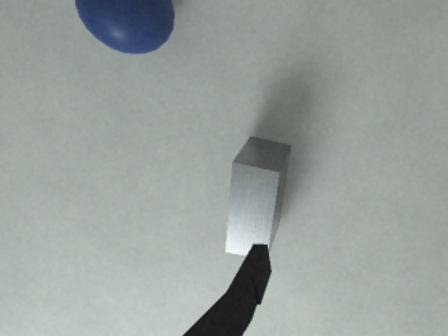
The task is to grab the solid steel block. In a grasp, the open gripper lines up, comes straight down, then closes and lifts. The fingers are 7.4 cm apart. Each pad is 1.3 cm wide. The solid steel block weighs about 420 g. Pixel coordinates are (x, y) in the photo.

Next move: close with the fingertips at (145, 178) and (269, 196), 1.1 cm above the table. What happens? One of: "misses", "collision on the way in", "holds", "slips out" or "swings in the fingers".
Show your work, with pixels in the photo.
Way in: a finger hits the solid steel block at (260, 209).
Answer: collision on the way in
